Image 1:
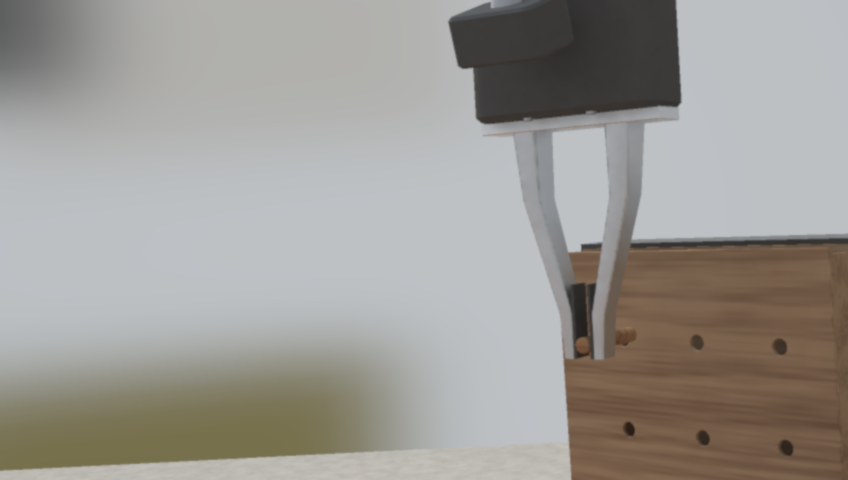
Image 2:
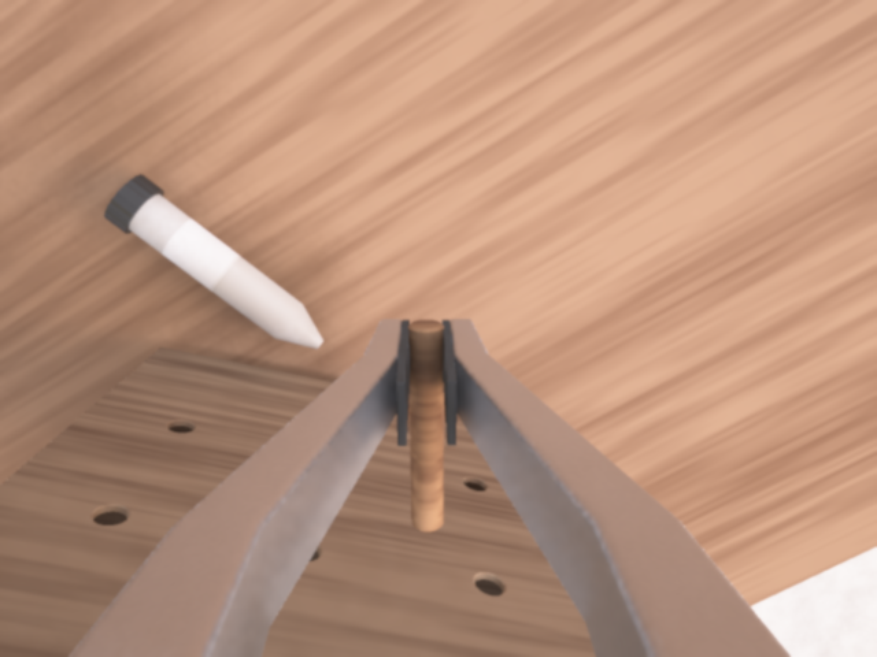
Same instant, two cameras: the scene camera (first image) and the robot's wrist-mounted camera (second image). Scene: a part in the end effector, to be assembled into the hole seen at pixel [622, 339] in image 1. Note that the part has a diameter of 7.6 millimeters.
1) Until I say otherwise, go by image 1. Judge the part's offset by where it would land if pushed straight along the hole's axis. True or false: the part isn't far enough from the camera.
True

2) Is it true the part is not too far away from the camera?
Yes

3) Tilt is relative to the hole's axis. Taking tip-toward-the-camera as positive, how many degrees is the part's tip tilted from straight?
-13 degrees

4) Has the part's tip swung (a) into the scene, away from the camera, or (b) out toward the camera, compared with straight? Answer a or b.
a

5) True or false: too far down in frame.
False

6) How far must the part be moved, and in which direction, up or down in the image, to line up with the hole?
1.9 mm down
